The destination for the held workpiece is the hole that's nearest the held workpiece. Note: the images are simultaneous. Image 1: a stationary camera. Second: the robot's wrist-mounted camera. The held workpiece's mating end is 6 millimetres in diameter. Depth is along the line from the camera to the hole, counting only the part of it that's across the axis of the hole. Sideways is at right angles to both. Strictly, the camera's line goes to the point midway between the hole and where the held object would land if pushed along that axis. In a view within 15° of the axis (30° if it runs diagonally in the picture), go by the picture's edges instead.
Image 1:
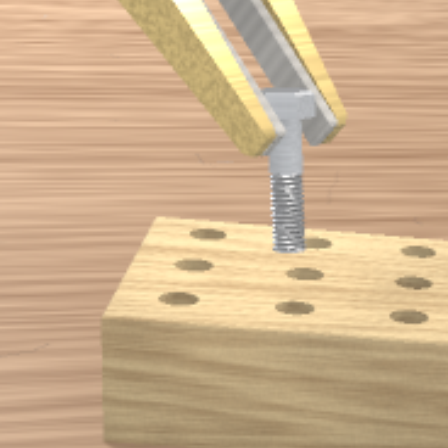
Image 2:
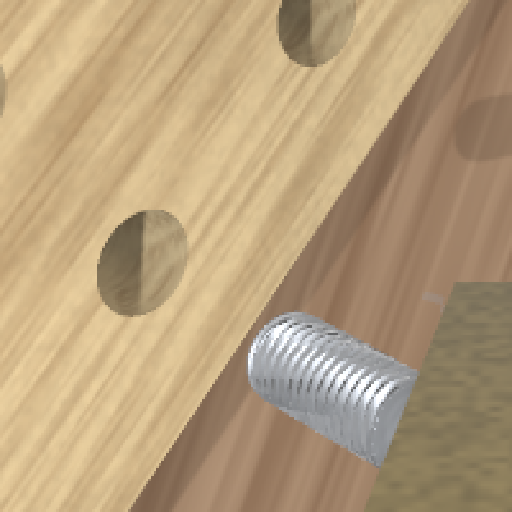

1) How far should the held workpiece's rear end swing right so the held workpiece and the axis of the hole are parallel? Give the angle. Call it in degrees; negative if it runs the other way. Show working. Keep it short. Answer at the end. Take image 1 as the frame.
Tip at (289, 250)
20 mm back along its center line: (284, 136)
If it were straight, that would be at (292, 140)
The difference has a component of 7.5 px left
At about 5.88 px/mm, that's 7.5 / 5.88 = 1.3 mm
Its rear end leans asin(1.3 / 20) = 4° that way, so its tip points right
=> 4
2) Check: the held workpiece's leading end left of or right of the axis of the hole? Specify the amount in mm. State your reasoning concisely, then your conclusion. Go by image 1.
Tip at (289, 250), hole at (294, 307)
Gap along the axis ≈ 12.0 mm
Pushed straight in, it lands at (288, 314)
Its miss has a component of 6.7 px left
Scale that way ≈ 5.64 px/mm
Offset = 6.7 / 5.64 = 1.2 mm
=> Left, 1.2 mm
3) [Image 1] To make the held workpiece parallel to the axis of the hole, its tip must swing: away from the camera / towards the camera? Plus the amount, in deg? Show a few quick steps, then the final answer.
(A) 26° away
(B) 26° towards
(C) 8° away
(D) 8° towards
If it were straight, the held workpiece would be seen about 72° from end-on
It's seen about 80° from end-on
Its rear end leans 80 - 72 = 8° away from the camera, so its tip points towards the camera
=> C
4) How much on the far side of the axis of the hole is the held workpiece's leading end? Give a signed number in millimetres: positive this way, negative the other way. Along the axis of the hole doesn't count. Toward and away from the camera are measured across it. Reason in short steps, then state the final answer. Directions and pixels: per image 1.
Image 1: tip at (289, 250), hole at (294, 307)
Image 2: tip at (285, 355), hole at (143, 263)
Let g be the gap along the axis, d the offset away from image 1's camera, and s the offset to the right in image 1
s ≈ -1.2 mm
In image 1 it looks 10.1 mm out along the axis: 0.94 g + 0.34 d = 10.1
In image 2 it looks 10.4 mm out along the axis: 0.65 g - 0.75 d + 0.09 s = 10.4
Solving: g = 12.0 mm, d = -3.6 mm
=> -3.6
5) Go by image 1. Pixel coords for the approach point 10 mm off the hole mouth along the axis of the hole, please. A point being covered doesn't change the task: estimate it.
(296, 255)
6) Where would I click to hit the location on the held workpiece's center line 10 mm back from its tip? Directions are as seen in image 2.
(376, 406)
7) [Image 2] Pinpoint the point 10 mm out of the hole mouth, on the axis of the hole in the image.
(240, 306)
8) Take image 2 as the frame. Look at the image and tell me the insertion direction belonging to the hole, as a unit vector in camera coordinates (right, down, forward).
[-0.76, -0.17, 0.63]
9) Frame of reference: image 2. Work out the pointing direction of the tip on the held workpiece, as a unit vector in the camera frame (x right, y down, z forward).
[-0.65, -0.15, 0.74]
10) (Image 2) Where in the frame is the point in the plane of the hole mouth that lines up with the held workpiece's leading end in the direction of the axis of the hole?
(167, 301)
